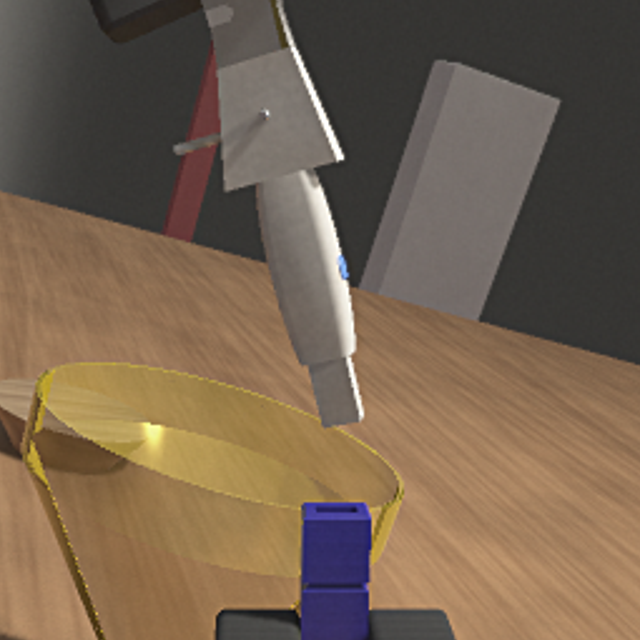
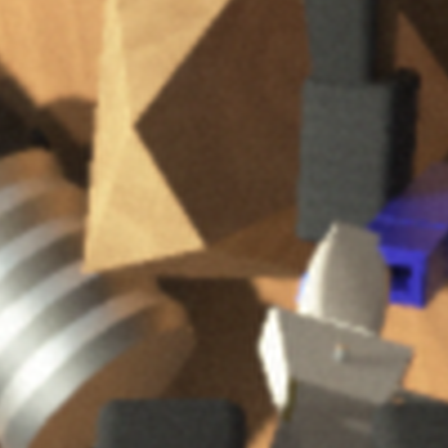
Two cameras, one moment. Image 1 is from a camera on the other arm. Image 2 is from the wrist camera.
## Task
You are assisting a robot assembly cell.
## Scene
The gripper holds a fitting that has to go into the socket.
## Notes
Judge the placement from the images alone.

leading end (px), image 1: [343, 422]
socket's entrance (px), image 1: [335, 508]
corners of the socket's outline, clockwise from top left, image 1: [314, 505], [355, 505], [357, 512], [316, 512]
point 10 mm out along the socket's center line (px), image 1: [338, 417]
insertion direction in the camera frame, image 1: [0.00, 0.94, 0.34]
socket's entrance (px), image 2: [386, 277]
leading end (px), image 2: [353, 237]
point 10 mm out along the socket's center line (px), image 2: [353, 313]
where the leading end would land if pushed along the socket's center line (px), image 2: [391, 200]
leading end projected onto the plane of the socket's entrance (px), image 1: [340, 530]
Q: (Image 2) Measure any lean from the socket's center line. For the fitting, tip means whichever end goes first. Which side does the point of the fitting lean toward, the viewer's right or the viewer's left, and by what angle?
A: The viewer's left, 15°
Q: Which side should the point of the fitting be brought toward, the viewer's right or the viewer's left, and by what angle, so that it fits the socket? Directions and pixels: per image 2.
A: The viewer's right, 15°
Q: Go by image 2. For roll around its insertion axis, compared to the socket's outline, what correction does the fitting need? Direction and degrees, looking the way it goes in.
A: Counterclockwise 15°
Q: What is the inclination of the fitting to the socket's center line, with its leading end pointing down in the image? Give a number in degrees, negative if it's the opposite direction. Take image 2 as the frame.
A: -1
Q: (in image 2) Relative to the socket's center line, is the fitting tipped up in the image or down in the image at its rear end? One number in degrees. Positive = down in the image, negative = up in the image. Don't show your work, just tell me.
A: 1
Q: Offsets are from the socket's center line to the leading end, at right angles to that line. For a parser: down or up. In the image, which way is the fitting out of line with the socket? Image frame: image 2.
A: up
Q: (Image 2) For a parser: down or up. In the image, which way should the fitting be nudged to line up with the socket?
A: down
